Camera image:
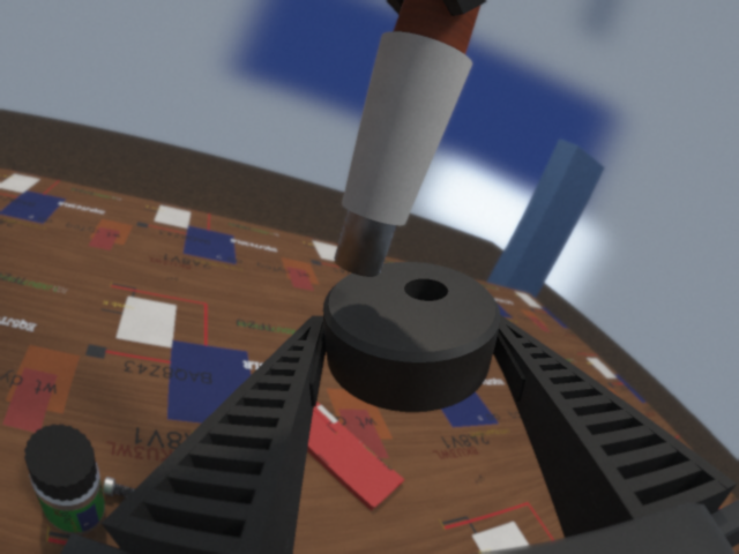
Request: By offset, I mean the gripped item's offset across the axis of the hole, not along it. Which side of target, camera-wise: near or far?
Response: Near.
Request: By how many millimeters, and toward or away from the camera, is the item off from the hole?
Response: 7.9 mm toward the camera.
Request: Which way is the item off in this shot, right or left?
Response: It's off to the left.
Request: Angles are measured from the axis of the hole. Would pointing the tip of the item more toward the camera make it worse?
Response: Yes
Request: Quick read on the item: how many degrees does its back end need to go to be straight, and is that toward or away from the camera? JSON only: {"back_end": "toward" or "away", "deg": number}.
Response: {"back_end": "toward", "deg": 8.9}
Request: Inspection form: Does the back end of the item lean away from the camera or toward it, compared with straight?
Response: The back end leans 8.9° away from the camera.
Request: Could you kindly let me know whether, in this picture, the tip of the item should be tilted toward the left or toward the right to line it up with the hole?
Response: The tip should be tilted toward the right.
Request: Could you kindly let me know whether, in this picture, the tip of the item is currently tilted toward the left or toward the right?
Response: The tip is tilted toward the left.
